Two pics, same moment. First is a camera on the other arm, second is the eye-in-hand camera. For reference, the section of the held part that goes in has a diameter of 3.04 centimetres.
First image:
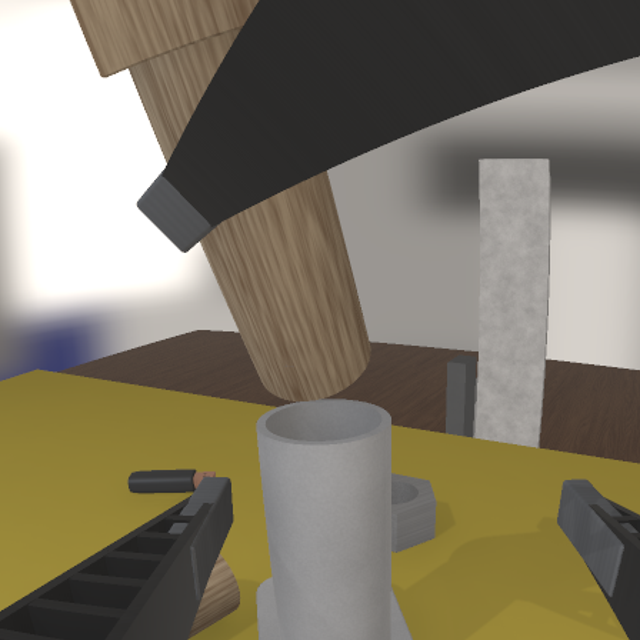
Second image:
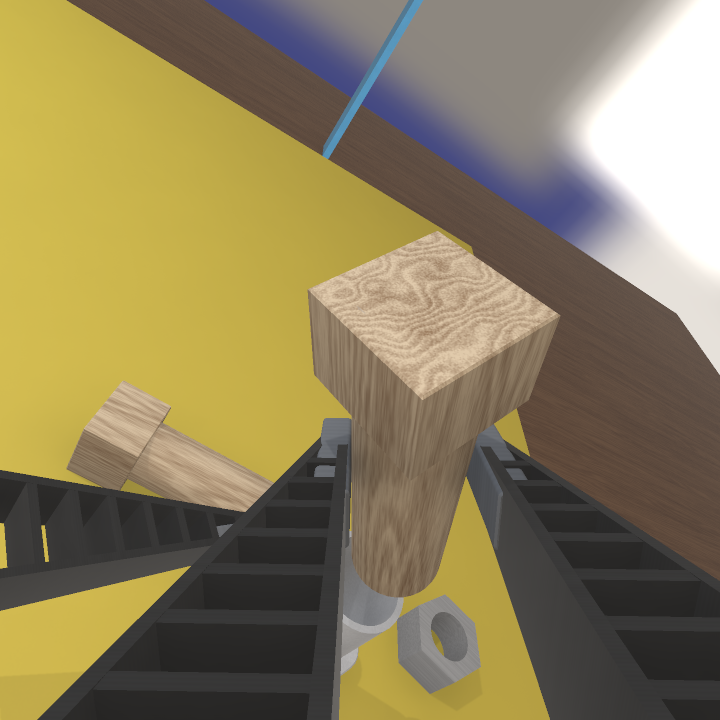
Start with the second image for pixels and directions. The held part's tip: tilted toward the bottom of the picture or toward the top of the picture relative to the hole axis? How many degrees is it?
Down, 17 degrees

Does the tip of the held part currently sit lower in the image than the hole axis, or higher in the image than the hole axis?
Higher

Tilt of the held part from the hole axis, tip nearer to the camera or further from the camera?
Further

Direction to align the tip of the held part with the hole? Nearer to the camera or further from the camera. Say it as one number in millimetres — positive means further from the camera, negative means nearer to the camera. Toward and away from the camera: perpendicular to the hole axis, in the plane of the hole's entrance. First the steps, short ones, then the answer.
The second image: tip at (395, 551), hole at (362, 579)
The first image: tip at (314, 357), hole at (323, 419)
Let g be the gap along the axis, d the offset away from the second image's camera, and s the offset downward in the second image
s ≈ -0.7 mm
In the second image it looks 14.5 mm out along the axis: 0.65 g + 0.76 d = 14.5
In the first image it looks 16.4 mm out along the axis: 0.94 g + 0.33 d + 0.06 s = 16.4
Solving: g = 15.4 mm, d = 5.9 mm
Answer: -5.9
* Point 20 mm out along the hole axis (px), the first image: (320, 345)
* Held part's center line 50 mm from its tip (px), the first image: (257, 192)
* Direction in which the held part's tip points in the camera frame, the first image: [0.20, 0.63, 0.75]
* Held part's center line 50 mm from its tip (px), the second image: (406, 474)
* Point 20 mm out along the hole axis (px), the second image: (394, 555)
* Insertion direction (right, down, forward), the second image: [-0.53, 0.63, 0.57]
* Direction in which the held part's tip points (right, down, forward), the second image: [-0.01, 0.68, 0.73]
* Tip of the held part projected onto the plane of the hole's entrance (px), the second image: (371, 569)
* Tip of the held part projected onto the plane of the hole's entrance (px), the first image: (316, 412)

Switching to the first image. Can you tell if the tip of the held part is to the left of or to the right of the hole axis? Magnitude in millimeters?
Left, 1.7 mm

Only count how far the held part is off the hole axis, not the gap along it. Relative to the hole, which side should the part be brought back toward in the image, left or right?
Right

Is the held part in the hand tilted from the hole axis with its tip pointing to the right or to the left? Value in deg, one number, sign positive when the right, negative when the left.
12

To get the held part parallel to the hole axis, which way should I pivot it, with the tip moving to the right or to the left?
Left
